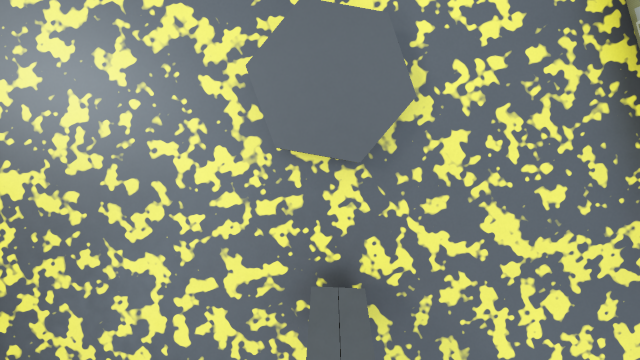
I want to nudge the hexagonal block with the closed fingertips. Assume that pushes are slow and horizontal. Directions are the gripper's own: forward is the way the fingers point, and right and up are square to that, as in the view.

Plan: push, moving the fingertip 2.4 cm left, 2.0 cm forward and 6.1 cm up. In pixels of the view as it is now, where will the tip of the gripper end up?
[271, 117]

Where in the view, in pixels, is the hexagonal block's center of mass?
[330, 84]

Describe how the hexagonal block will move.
It slides, and turns clockwise by about 25° (seen from above).

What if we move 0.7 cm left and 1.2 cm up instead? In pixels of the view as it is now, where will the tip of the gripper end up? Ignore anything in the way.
[318, 282]
